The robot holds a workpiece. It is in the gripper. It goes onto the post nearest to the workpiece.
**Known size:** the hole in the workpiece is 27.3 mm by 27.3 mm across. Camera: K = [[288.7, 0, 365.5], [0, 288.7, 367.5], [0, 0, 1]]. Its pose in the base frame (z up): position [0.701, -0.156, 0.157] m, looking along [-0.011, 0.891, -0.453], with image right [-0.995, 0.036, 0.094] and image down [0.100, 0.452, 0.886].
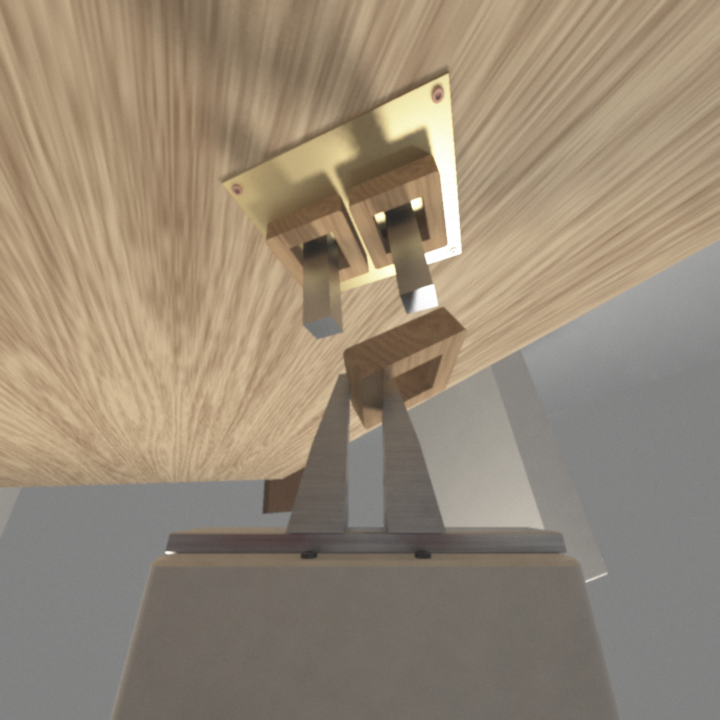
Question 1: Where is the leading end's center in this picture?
(393, 361)
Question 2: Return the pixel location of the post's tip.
(419, 300)
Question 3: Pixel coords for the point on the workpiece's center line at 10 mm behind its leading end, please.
(405, 377)
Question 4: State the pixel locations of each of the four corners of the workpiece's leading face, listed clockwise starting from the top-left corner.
(341, 349), (445, 304), (429, 368), (351, 406)
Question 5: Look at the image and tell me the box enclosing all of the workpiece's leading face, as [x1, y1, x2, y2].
[341, 304, 445, 406]
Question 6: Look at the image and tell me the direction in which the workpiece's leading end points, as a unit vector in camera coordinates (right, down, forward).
[-0.47, -0.72, 0.51]
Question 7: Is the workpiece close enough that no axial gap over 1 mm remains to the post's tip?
no
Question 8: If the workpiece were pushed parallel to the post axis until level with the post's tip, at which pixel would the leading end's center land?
(386, 313)
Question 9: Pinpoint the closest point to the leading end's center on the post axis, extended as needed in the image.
(430, 349)
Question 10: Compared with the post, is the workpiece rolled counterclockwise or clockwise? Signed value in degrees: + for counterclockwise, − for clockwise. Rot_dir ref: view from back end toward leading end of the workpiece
-19
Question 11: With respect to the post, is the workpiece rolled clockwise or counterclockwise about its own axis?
clockwise
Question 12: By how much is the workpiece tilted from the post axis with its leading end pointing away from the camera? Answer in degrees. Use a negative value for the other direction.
2
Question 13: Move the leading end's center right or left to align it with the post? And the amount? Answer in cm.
right, 1.7 cm
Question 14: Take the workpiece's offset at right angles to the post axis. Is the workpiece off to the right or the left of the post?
It's off to the left.
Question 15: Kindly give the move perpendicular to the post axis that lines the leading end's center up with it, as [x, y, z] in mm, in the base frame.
[-15.6, -7.3, 0.0]
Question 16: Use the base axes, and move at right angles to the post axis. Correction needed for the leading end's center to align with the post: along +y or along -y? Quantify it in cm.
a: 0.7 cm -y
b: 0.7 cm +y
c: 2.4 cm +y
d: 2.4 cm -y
a
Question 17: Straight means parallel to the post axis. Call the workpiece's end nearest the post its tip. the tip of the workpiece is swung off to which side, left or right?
left
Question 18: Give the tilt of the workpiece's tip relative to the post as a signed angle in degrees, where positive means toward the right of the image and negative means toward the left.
-24°
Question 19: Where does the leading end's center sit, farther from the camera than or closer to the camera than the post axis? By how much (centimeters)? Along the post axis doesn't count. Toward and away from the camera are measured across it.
farther, 0.4 cm
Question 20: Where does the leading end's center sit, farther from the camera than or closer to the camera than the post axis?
farther
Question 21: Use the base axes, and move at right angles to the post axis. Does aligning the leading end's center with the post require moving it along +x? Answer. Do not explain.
no
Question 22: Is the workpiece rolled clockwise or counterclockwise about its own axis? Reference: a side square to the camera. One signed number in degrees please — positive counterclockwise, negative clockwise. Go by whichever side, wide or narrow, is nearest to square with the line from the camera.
-22
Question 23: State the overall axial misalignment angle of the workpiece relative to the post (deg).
24°
